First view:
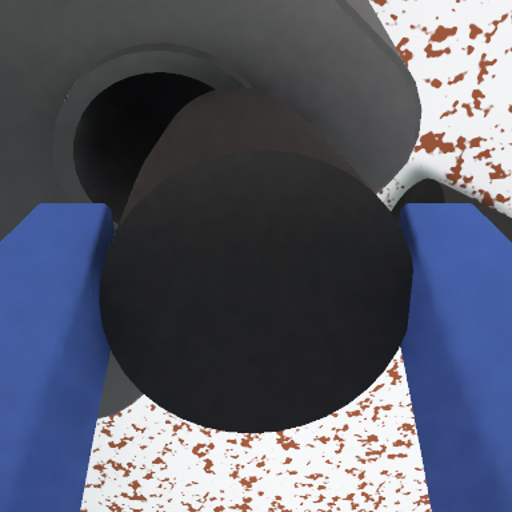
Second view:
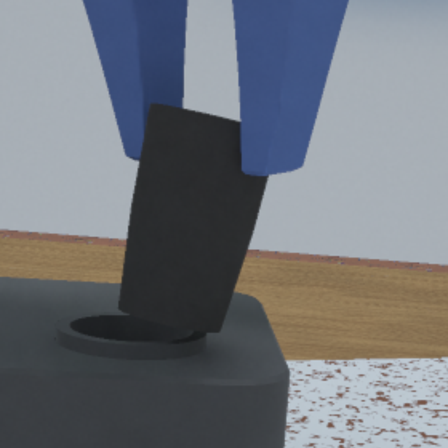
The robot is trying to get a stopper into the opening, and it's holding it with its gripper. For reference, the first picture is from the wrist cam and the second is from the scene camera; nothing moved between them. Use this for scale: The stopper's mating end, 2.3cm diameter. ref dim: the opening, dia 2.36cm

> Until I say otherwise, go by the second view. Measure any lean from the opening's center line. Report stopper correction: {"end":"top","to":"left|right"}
{"end":"top","to":"left"}
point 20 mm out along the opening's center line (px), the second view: (137, 223)
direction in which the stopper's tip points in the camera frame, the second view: [-0.23, 0.97, 0.09]

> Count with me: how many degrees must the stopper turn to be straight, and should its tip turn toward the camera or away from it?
5 degrees, away from the camera.
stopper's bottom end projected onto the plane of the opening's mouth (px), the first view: (235, 155)
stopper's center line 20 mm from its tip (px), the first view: (245, 222)
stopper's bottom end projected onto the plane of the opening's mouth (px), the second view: (168, 336)
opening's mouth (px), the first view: (165, 161)
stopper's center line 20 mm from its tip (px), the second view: (193, 214)
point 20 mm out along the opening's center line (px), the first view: (150, 245)
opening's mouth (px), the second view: (131, 327)
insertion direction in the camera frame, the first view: [-0.02, -0.58, 0.81]
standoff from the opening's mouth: 3.2 mm
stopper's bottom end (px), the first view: (235, 166)

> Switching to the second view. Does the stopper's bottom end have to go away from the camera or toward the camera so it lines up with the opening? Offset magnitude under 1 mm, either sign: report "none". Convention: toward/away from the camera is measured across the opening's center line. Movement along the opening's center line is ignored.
away

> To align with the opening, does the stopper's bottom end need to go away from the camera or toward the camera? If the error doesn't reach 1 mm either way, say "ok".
away
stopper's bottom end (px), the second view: (169, 319)

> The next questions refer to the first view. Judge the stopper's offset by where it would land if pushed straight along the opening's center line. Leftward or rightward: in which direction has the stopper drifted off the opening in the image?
Rightward

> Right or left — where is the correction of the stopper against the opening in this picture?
Left
